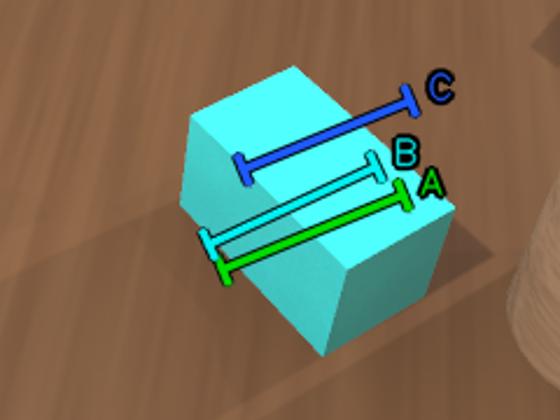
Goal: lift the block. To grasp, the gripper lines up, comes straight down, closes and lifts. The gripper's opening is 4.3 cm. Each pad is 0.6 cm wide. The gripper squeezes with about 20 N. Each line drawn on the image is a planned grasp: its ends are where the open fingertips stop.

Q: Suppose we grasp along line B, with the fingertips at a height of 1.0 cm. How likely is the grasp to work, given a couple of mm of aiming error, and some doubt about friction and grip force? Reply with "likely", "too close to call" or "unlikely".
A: likely
